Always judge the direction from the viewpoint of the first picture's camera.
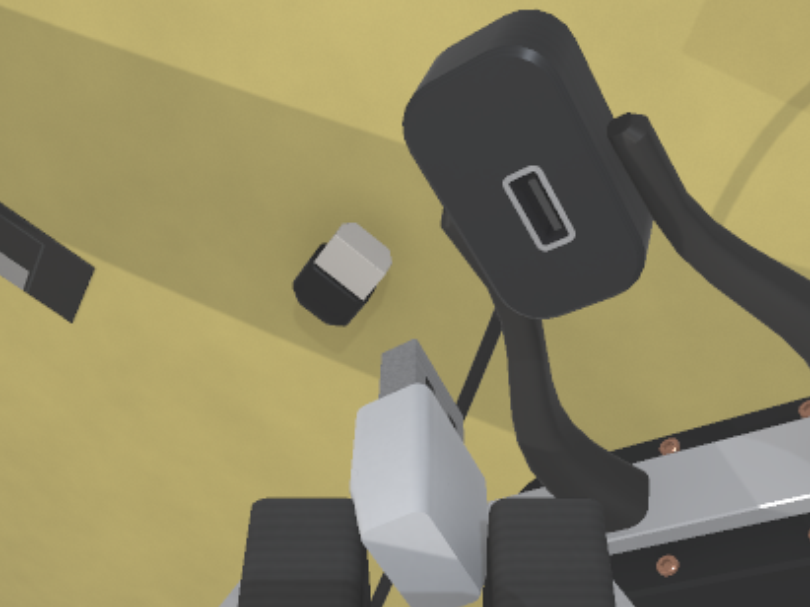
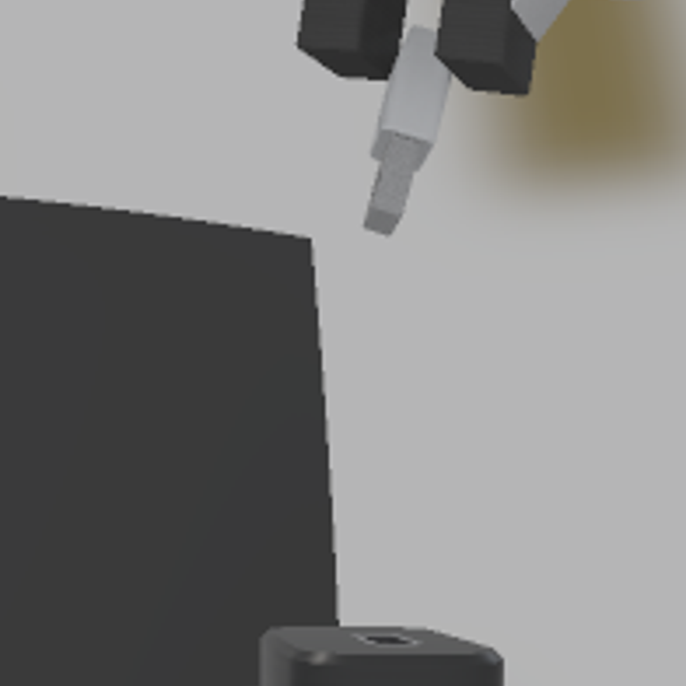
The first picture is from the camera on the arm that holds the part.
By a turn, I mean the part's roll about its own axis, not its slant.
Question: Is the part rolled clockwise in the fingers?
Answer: No
